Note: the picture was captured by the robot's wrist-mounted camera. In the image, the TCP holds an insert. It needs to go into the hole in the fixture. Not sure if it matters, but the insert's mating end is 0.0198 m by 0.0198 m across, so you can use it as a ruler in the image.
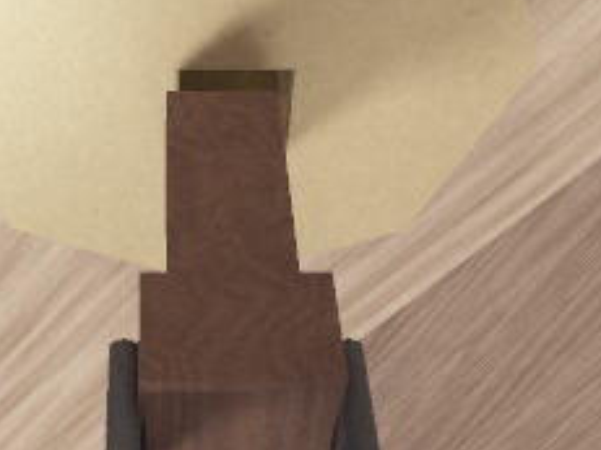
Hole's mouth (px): [233, 116]
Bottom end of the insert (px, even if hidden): [219, 133]
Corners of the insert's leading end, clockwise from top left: [172, 93], [270, 93], [263, 170], [171, 170]
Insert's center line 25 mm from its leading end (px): [224, 223]
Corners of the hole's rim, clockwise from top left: [179, 71], [291, 71], [283, 158], [179, 157]
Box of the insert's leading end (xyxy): [171, 93, 270, 170]
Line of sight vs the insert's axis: 37°
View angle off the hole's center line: 39°
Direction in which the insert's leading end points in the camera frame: [0.00, -0.75, 0.66]
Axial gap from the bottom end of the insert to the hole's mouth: 3.9 mm
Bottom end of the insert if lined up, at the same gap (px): [233, 130]
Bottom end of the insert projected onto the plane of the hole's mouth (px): [219, 119]
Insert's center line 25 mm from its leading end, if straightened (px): [221, 229]
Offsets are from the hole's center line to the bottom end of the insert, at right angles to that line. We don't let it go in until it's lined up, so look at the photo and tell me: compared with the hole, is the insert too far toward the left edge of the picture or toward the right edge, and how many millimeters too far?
Toward the left edge, 2.6 mm
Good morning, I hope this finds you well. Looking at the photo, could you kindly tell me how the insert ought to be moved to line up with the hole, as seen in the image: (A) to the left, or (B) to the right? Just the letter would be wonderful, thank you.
B
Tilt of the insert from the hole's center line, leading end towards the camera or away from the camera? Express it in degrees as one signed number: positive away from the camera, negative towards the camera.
+3
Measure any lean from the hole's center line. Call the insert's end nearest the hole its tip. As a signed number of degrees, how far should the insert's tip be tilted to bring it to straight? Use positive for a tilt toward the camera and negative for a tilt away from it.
+3°
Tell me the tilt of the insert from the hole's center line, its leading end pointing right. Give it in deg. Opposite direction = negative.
-1
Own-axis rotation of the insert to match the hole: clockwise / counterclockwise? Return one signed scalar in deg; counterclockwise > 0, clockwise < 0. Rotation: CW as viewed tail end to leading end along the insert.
+1
